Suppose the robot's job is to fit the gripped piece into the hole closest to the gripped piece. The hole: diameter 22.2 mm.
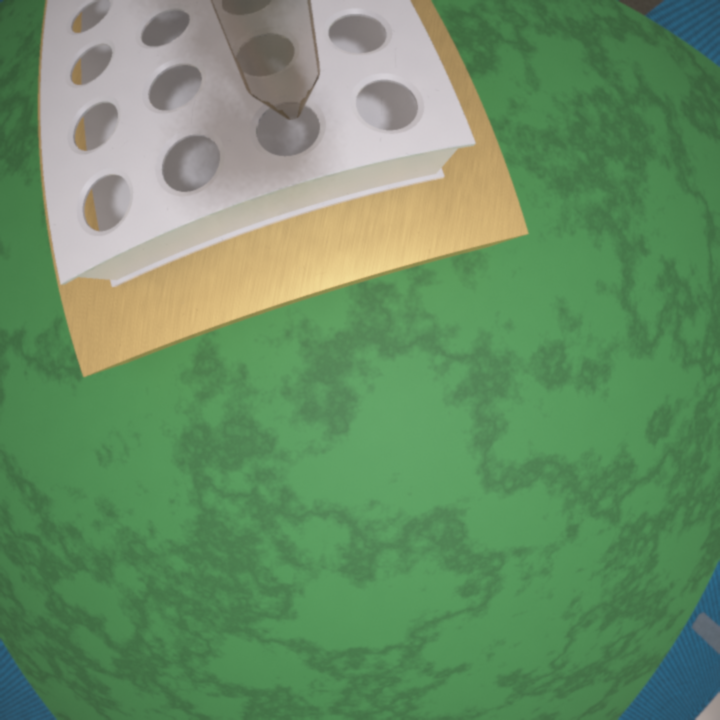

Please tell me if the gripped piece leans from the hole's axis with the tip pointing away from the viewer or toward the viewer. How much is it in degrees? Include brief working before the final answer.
Tip at x=292, y=113
30 mm back along its center line: x=275, y=48
If it were straight, that would be at x=282, y=62
The difference has a component of 15.9 px away from the viewer
At about 2.8 px/mm, that's 15.9 / 2.8 = 5.7 mm
Its top leans asin(5.7 / 30) = 11° that way, so its tip points toward the viewer
Answer: 11 degrees toward
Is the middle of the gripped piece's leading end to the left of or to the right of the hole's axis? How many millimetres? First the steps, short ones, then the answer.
Tip at x=292, y=113, hole at x=287, y=126
Gap along the axis ≈ 8.4 mm
Pushed straight in, it lands at x=294, y=124
Its miss has a component of 7.3 px to the right
Scale that way ≈ 2.96 px/mm
Offset = 7.3 / 2.96 = 2.5 mm
Answer: 2.5 mm right
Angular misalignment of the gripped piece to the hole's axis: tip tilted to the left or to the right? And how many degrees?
2 degrees right
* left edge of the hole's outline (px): x=255, y=133
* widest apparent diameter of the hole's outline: 65 px
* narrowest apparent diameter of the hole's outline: 54 px
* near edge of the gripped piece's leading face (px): x=293, y=119
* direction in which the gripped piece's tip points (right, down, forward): [0.01, 0.03, 1.00]
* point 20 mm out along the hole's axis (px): x=280, y=98
